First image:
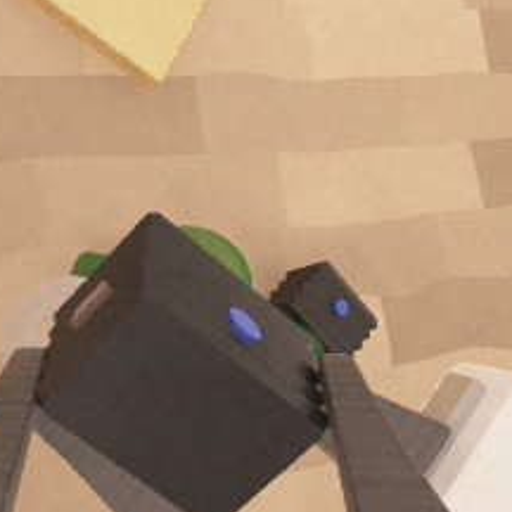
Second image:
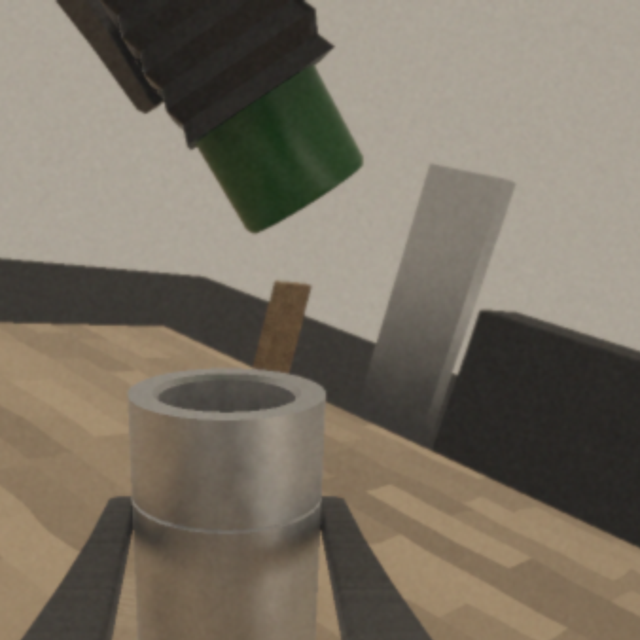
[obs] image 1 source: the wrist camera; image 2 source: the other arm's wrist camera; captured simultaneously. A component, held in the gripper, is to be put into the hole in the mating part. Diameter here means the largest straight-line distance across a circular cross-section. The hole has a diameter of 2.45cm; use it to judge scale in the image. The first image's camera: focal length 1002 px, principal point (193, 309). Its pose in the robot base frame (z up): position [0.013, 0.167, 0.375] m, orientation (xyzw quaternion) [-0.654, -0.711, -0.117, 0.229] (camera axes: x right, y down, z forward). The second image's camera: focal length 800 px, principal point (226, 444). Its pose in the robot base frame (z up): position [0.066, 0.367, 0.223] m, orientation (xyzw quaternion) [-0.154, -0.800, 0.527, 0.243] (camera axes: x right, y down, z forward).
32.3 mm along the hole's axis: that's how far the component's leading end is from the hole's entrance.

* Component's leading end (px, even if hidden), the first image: (185, 283)
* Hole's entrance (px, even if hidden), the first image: (127, 361)
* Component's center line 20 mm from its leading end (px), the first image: (184, 337)
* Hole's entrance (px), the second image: (226, 391)
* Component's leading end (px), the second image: (306, 199)
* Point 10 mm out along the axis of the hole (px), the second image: (226, 335)
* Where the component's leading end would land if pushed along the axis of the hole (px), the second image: (301, 378)
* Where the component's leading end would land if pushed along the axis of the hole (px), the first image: (133, 281)

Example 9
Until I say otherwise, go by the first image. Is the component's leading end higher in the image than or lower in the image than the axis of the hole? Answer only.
Higher

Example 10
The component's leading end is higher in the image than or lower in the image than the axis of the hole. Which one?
Higher

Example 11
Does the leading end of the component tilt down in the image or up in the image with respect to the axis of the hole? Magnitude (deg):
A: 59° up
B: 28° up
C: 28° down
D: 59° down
B

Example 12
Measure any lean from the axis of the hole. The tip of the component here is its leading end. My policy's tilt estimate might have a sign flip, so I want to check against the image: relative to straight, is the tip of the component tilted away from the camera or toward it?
The tip is tilted away from the camera.

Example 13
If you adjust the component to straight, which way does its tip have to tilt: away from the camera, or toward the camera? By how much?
Toward the camera, 15 degrees

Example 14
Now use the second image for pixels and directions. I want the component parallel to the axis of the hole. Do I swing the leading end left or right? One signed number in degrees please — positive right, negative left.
-32
